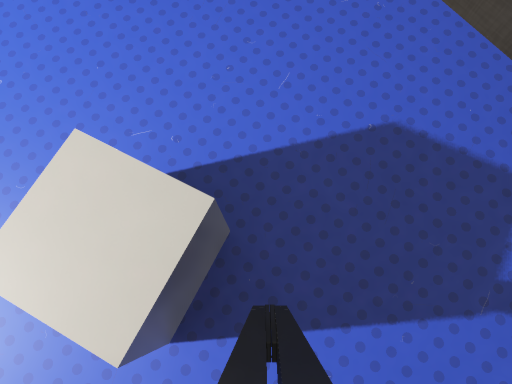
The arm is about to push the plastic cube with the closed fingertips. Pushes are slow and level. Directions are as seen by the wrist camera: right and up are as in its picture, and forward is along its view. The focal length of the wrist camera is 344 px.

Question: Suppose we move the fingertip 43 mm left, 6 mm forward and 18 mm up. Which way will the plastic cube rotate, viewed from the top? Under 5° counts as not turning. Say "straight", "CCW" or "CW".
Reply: straight
